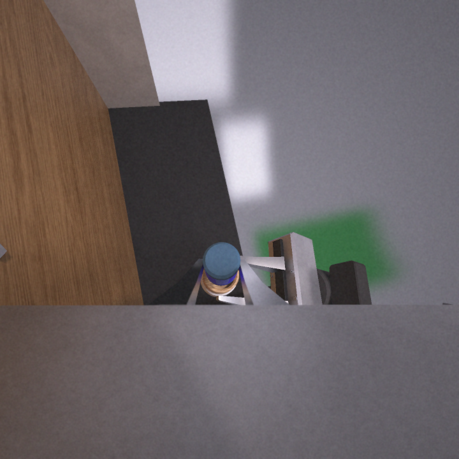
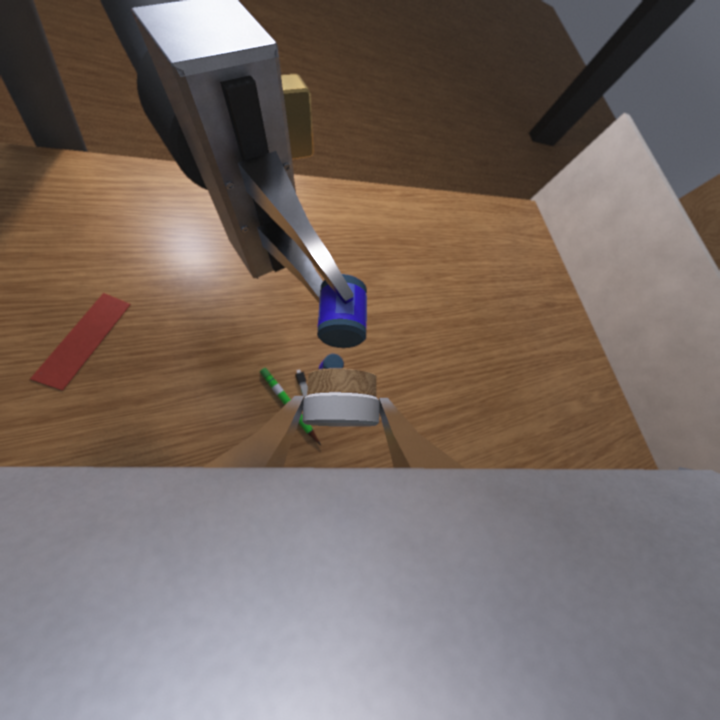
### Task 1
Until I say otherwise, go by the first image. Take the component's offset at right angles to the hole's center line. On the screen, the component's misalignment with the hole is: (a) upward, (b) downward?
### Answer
(b) downward
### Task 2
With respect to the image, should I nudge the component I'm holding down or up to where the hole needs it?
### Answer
up
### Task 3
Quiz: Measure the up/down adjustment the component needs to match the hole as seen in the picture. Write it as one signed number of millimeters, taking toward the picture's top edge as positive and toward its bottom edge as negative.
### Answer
+1 mm
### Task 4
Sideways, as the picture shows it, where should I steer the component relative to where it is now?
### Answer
Further right
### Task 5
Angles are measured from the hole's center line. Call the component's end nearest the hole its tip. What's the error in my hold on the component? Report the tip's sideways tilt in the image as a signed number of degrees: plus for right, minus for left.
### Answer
8°
